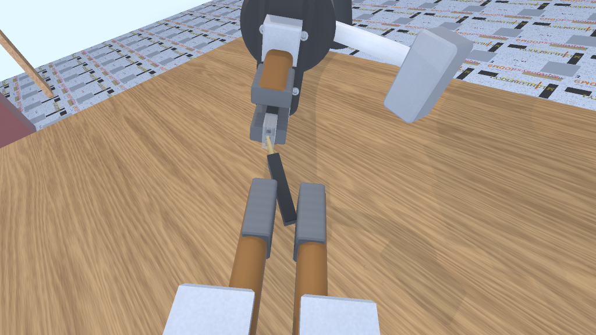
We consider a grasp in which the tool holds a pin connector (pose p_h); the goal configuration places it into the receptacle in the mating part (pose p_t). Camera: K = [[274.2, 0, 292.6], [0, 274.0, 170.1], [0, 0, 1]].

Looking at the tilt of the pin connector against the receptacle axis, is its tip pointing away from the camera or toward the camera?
toward
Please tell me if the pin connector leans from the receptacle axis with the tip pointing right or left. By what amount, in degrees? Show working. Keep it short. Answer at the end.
Tip at (267, 140)
30 mm back along its center line: (288, 214)
If it were straight, that would be at (256, 200)
The difference has a component of 36.1 px right
At about 2.95 px/mm, that's 36.1 / 2.95 = 12.2 mm
Its rear end leans asin(12.2 / 30) = 24° that way, so its tip points left
Final answer: left, 24°
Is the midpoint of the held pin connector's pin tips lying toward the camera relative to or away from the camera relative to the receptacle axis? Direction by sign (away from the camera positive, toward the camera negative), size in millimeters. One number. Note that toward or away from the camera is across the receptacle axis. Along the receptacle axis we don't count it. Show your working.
Tip at (267, 140), receptacle at (268, 138)
Gap along the axis ≈ 4.2 mm
Pushed straight in, it lands at (269, 133)
Its miss has a component of 5.0 px toward the camera
Scale that way ≈ 1.92 px/mm
Offset = 5.0 / 1.92 = 2.6 mm
Final answer: -2.6
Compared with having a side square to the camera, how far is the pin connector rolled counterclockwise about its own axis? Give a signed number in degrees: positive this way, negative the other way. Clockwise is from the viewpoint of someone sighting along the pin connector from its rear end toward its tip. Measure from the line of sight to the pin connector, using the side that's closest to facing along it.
-4
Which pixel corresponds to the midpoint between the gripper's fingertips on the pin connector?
(287, 195)
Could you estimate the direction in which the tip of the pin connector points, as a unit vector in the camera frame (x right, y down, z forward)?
[-0.27, -0.92, 0.28]
